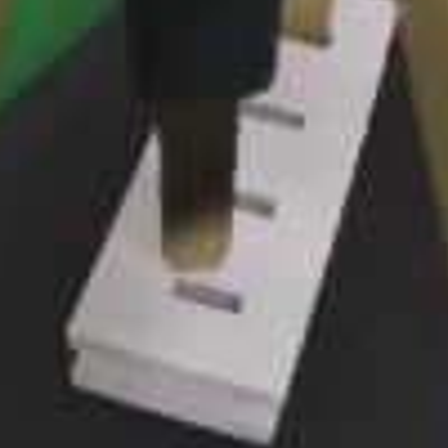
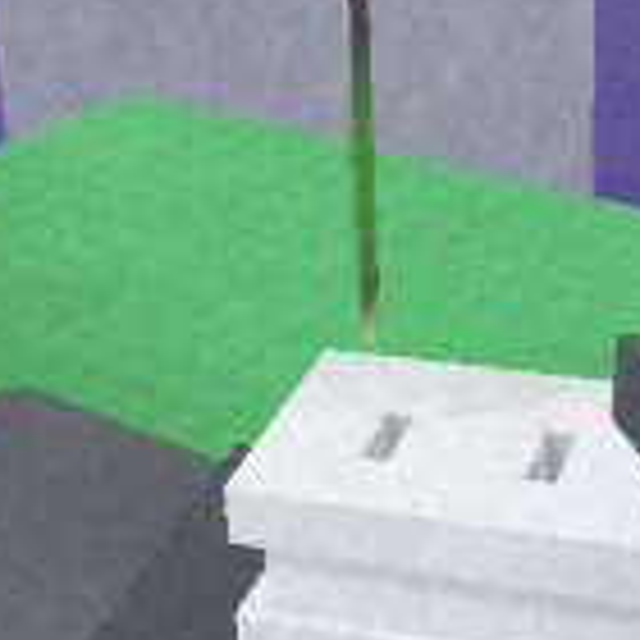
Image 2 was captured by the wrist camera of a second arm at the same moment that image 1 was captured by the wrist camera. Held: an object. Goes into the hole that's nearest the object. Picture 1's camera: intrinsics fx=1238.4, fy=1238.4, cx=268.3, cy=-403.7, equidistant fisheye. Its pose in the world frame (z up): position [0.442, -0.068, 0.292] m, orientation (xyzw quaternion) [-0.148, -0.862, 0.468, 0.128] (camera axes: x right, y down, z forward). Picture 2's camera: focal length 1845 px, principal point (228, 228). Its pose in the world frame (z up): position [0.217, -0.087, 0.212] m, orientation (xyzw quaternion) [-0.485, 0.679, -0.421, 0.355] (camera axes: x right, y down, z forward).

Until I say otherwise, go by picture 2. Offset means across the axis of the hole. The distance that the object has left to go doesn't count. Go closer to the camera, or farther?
Closer.
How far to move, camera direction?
2.5 mm toward the camera.
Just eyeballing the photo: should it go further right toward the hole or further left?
It should go further right.
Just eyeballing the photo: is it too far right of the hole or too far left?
It's too far left.
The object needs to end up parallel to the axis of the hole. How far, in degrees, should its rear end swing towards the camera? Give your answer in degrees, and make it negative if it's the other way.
2
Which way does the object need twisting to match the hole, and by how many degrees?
Clockwise, 23°
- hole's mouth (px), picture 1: (207, 293)
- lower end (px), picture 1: (195, 268)
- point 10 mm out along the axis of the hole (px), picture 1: (209, 267)
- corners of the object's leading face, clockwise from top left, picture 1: (172, 267), (217, 264), (218, 270), (172, 273)
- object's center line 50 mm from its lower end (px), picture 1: (198, 89)
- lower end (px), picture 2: (367, 327)
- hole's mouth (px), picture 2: (387, 432)
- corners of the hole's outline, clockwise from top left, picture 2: (387, 407), (415, 410), (387, 458), (358, 454)
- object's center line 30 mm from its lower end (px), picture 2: (358, 88)
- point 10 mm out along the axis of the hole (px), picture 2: (384, 359)
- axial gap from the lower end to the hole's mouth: 0.0130 m
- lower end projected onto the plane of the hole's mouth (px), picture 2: (372, 422)
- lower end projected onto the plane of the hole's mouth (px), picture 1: (192, 302)
